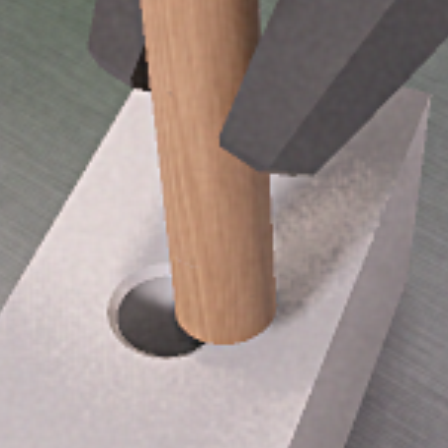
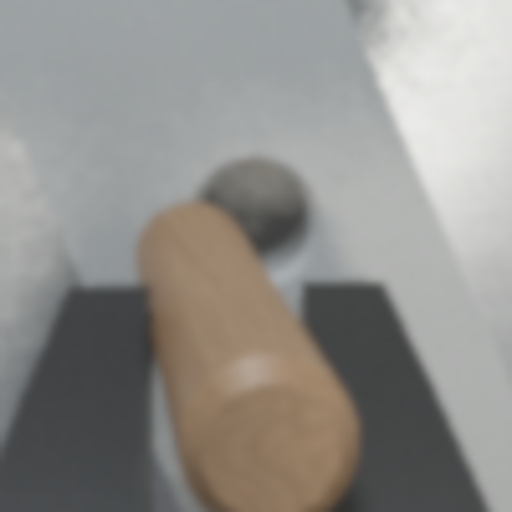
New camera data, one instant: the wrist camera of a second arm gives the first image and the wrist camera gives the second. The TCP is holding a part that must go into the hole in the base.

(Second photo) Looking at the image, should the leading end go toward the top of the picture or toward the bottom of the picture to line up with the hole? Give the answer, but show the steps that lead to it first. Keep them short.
Leading end at (189, 254), hole at (254, 223)
Gap along the axis ≈ 2.4 mm
Pushed straight in, it lands at (190, 250)
Its miss has a component of 27.0 px toward the bottom of the picture
Scale that way ≈ 9.36 px/mm
Offset = 27.0 / 9.36 = 2.9 mm
Answer: Up
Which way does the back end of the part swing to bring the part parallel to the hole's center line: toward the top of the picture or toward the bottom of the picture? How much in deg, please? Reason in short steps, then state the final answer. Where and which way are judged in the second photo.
Leading end at (189, 254)
50 mm back along its center line: (253, 407)
If it were straight, that would be at (174, 389)
The difference has a component of 19.4 px toward the bottom of the picture
At about 14.43 px/mm, that's 19.4 / 14.43 = 1.3 mm
Its back end leans asin(1.3 / 50) = 1° that way, so its leading end points toward the top of the picture
Answer: Up, 1 deg
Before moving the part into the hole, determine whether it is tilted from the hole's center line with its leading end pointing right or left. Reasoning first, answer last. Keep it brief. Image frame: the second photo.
Leading end at (189, 254)
50 mm back along its center line: (253, 407)
If it were straight, that would be at (174, 389)
The difference has a component of 79.5 px right
At about 14.58 px/mm, that's 79.5 / 14.58 = 5.5 mm
Its back end leans asin(5.5 / 50) = 6° that way, so its leading end points left
Answer: Left
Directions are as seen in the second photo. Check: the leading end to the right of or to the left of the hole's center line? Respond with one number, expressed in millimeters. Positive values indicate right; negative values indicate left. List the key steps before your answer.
Leading end at (189, 254), hole at (254, 223)
Gap along the axis ≈ 2.4 mm
Pushed straight in, it lands at (190, 250)
Its miss has a component of 64.3 px left
Scale that way ≈ 9.41 px/mm
Offset = 64.3 / 9.41 = 6.8 mm
Answer: -6.8
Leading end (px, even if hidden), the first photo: (226, 315)
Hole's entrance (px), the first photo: (167, 309)
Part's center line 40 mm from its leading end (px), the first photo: (203, 40)
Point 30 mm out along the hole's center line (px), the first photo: (161, 133)
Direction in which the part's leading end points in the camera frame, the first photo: [0.06, 0.78, 0.62]
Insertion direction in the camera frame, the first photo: [0.00, 0.72, 0.69]
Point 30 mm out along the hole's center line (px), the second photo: (263, 281)
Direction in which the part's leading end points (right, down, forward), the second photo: [-0.10, -0.06, 0.99]
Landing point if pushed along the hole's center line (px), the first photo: (226, 328)
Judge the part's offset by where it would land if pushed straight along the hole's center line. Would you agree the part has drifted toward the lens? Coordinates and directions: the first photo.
Yes
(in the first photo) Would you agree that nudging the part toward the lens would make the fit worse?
Yes
